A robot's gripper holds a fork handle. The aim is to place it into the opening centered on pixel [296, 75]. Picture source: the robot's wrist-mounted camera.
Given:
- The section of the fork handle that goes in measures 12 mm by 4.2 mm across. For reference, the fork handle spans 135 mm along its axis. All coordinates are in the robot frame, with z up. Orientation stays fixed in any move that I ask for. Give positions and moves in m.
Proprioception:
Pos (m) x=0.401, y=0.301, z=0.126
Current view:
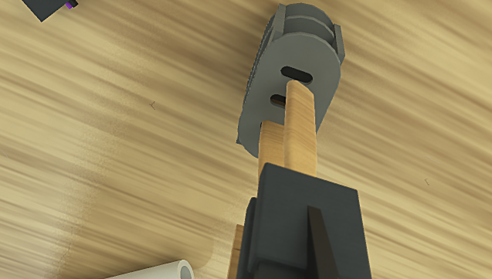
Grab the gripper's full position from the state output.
x=0.401, y=0.301, z=0.126
